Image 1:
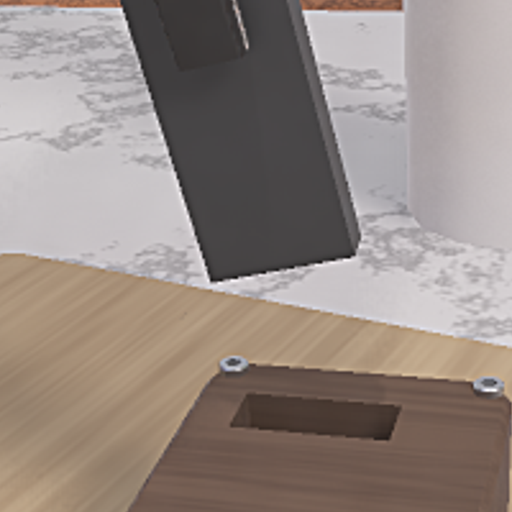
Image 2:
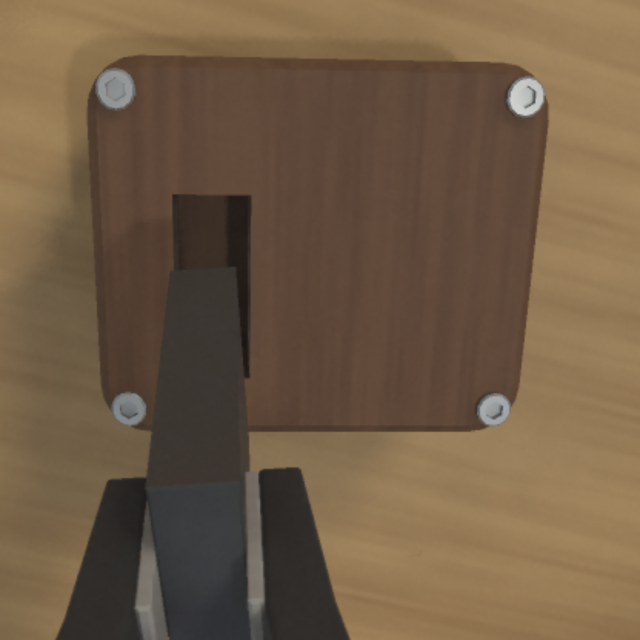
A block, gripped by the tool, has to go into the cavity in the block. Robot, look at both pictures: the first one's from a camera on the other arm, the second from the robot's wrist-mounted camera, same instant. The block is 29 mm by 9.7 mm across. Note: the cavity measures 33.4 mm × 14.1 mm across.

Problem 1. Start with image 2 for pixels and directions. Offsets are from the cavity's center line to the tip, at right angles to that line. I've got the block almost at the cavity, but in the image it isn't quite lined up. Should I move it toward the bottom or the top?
top

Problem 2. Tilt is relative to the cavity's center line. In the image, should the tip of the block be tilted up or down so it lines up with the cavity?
down

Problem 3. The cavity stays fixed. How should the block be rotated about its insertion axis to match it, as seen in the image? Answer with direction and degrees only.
clockwise 4 degrees
